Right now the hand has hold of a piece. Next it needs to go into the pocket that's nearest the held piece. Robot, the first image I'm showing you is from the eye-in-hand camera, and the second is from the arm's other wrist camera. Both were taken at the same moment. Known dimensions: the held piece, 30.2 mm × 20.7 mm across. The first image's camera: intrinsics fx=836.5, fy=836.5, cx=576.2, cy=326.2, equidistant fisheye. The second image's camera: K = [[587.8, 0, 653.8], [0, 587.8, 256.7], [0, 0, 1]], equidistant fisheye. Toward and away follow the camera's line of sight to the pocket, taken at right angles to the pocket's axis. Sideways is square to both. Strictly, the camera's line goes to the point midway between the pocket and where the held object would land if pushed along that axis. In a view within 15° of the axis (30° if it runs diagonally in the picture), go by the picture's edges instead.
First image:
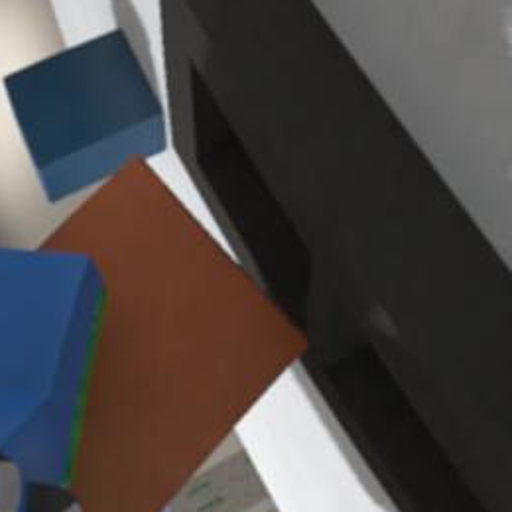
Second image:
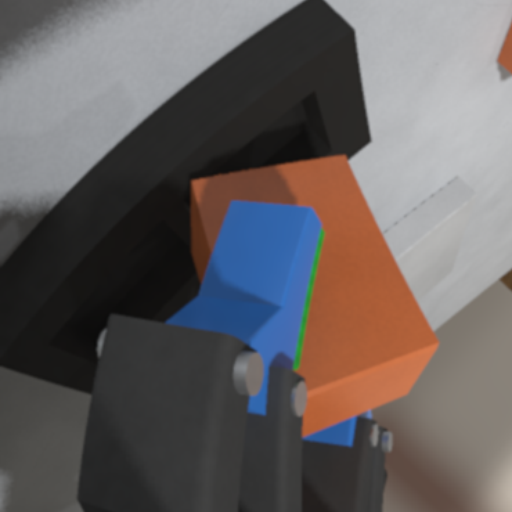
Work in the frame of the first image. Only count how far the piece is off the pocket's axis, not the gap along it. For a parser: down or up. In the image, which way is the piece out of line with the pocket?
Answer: down
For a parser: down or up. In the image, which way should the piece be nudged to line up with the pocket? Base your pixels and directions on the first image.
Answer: up
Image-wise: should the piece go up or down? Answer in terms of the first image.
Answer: Up
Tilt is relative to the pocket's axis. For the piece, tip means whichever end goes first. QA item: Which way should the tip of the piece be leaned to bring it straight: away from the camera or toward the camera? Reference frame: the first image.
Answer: The tip should be leaned 3° toward the camera.
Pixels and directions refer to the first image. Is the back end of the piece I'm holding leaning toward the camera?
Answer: Yes.
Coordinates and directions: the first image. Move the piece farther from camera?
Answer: No
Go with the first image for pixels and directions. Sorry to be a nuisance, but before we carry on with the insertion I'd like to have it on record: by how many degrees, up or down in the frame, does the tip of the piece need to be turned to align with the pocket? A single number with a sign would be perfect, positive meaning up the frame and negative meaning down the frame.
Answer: -18°
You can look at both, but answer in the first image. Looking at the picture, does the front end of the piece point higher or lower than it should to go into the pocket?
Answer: higher
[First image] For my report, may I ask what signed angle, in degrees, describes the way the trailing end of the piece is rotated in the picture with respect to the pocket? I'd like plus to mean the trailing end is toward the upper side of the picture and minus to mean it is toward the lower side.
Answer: -18°
